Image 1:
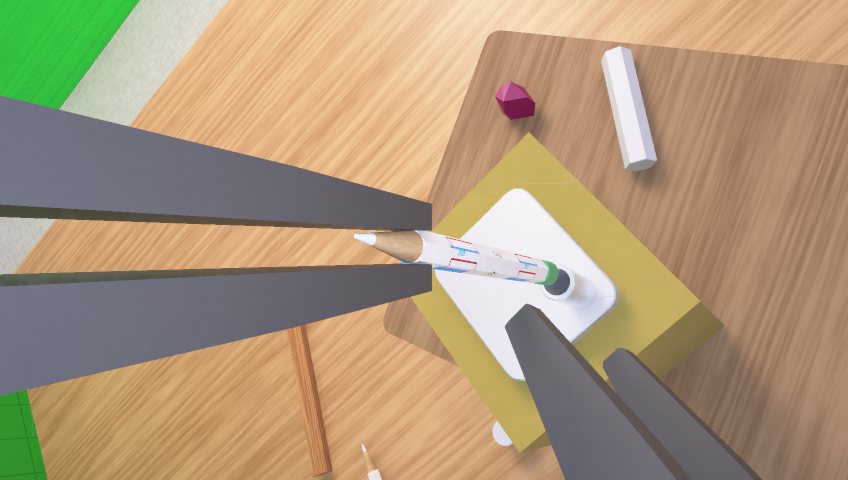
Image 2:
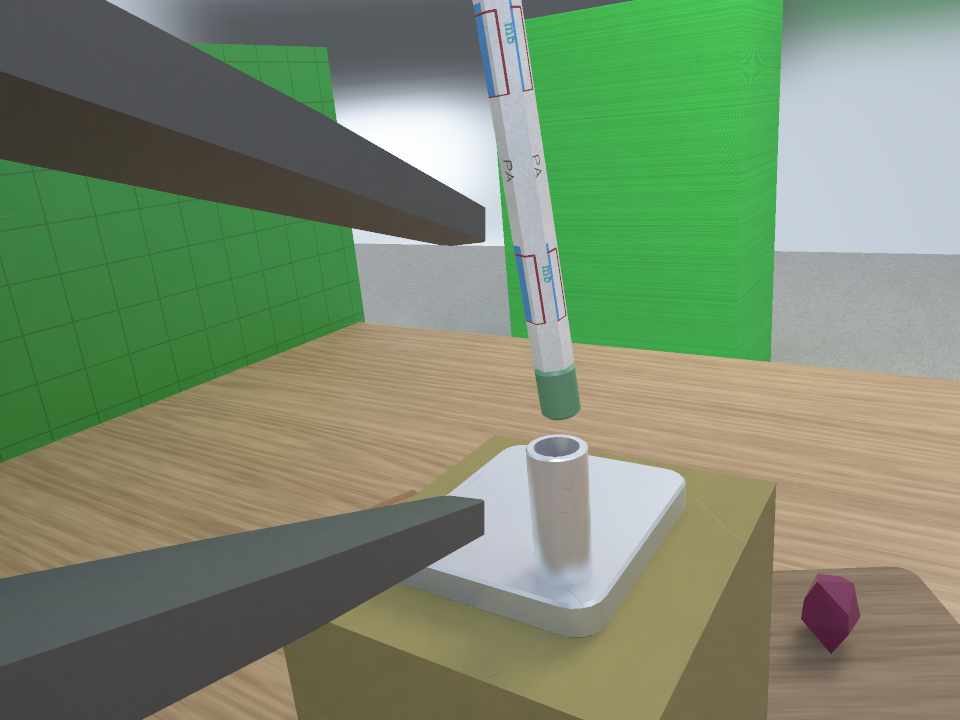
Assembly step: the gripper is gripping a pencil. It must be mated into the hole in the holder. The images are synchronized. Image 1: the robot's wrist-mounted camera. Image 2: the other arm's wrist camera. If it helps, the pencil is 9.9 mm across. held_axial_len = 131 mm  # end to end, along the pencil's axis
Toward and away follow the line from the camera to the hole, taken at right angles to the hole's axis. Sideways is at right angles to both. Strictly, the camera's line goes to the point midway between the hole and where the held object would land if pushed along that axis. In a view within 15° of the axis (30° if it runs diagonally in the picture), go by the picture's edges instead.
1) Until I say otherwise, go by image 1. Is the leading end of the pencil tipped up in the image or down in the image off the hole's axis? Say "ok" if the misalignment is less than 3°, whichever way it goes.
Up
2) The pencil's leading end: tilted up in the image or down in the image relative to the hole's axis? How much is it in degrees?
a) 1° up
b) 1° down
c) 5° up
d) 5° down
c
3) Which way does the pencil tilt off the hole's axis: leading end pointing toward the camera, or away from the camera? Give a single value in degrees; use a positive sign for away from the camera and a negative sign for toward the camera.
3
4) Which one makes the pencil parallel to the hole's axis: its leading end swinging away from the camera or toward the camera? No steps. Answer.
Toward
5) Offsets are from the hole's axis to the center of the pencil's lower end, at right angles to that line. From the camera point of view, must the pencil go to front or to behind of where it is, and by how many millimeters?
To front, 2 mm
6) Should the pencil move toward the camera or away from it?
toward
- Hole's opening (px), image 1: (556, 281)
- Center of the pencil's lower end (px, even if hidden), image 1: (547, 273)
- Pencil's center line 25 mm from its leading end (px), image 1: (525, 269)
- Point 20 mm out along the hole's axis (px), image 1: (540, 274)
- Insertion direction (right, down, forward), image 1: [0.50, 0.21, 0.84]
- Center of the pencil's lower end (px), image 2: (561, 413)
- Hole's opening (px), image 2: (556, 446)
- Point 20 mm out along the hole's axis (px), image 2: (551, 371)
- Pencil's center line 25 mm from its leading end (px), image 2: (546, 318)
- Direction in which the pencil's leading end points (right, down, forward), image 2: [0.18, 0.93, 0.33]
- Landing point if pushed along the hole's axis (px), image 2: (563, 443)
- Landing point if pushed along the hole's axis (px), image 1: (554, 276)
